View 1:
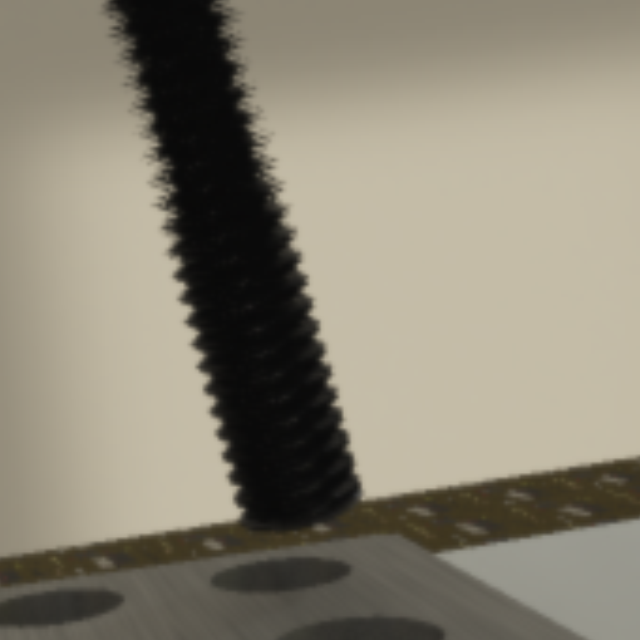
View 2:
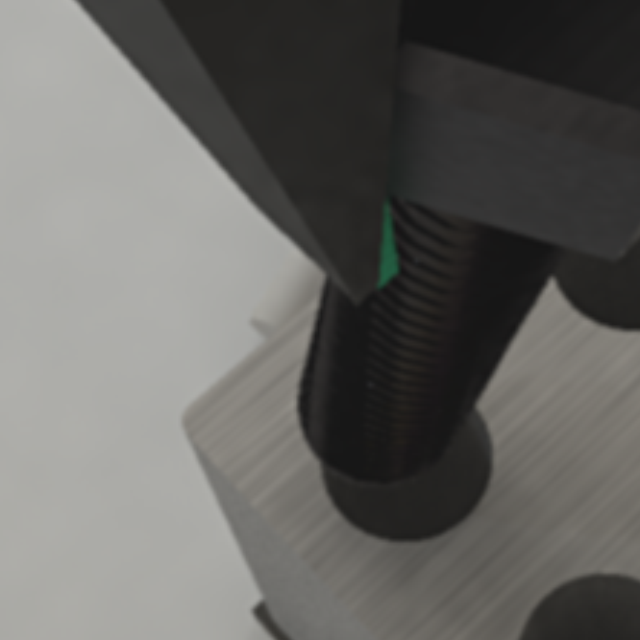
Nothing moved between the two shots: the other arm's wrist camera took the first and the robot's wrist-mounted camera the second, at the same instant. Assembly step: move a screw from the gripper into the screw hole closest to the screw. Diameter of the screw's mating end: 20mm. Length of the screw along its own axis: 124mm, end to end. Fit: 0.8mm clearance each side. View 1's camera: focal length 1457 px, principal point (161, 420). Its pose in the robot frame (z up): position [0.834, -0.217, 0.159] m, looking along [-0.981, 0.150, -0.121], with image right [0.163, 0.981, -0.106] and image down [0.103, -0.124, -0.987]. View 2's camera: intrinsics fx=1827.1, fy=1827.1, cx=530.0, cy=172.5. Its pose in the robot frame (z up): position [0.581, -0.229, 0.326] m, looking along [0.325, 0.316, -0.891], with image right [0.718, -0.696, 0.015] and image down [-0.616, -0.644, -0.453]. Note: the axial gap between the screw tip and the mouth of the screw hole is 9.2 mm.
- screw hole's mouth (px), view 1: (280, 574)
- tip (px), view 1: (302, 510)
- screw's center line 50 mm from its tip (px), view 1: (217, 190)
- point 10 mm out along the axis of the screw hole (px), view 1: (274, 510)
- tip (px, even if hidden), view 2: (377, 409)
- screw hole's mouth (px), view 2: (407, 457)
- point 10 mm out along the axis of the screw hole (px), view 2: (403, 431)
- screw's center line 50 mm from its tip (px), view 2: (431, 277)
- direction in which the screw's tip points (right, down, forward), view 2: [-0.18, 0.37, 0.91]
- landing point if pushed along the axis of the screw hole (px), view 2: (381, 434)
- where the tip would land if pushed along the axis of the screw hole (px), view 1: (307, 570)
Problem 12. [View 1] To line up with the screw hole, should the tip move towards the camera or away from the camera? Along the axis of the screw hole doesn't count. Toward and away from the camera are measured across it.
towards
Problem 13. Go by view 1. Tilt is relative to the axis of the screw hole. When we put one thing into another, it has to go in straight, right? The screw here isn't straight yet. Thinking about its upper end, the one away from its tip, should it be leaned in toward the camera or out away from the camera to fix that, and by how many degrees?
Out away from the camera, 6 degrees.
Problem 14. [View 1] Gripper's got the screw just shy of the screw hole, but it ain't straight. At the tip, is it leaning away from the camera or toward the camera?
Away
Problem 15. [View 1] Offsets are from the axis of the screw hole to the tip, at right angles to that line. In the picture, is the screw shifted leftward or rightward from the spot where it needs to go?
It's shifted rightward.
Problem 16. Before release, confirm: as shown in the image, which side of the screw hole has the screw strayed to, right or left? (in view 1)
Right
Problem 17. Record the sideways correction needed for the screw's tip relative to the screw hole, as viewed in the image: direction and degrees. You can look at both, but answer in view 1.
Left, 9°
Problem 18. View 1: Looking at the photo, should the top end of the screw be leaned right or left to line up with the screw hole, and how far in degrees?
Right, 9°
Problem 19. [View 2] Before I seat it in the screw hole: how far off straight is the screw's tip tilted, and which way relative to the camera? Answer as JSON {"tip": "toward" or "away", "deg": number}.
{"tip": "away", "deg": 7}
